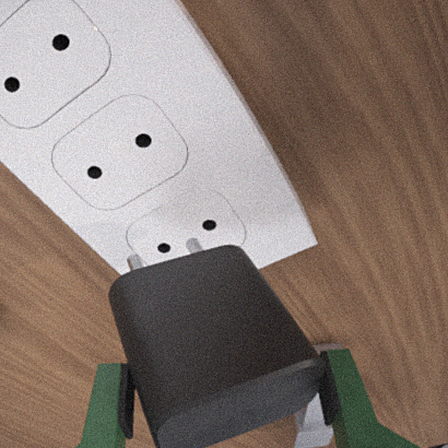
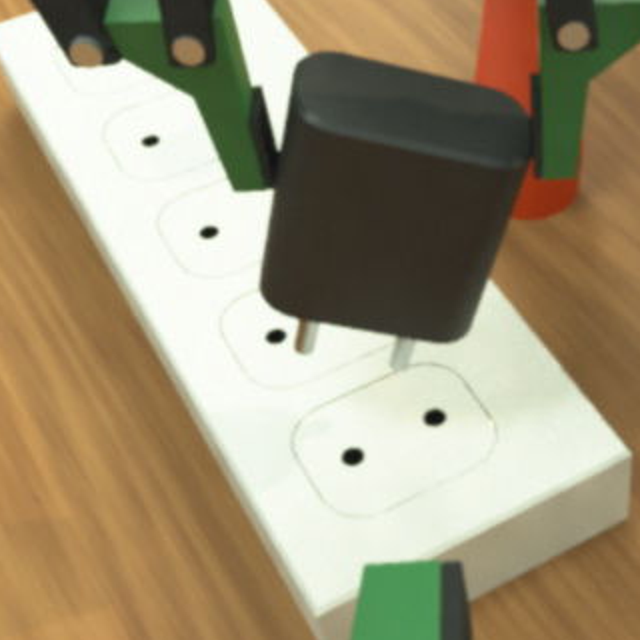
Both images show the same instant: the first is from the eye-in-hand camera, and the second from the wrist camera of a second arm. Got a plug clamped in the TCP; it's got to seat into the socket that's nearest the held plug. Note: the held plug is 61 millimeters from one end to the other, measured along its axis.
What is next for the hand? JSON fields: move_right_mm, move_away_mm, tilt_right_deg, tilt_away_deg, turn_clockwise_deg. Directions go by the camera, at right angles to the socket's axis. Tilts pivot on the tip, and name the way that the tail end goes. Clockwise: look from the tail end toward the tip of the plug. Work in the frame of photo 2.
{"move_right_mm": 5.2, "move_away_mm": -9.4, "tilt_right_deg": -18, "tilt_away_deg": 1, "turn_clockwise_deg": -29}
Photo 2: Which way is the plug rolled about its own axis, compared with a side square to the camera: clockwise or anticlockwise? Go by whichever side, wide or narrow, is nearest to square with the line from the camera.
Anticlockwise
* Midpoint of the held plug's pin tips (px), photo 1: (162, 250)
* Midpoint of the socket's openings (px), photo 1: (186, 236)
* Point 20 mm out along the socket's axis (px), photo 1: (186, 276)
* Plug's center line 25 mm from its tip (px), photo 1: (188, 302)
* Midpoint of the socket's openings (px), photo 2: (394, 437)
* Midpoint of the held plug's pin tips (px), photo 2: (351, 357)
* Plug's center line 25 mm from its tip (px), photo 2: (374, 266)
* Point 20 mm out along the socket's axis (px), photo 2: (382, 375)
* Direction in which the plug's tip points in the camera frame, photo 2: [-0.30, 0.60, 0.74]
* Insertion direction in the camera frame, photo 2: [0.01, 0.58, 0.82]
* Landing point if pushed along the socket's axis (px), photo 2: (362, 407)
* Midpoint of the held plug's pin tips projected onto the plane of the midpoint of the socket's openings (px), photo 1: (164, 219)
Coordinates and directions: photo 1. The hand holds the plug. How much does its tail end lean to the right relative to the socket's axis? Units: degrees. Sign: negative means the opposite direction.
+18
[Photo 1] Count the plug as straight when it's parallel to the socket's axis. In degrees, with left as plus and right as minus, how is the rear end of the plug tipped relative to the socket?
-18°
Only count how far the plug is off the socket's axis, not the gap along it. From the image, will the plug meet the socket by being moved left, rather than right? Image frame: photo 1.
No
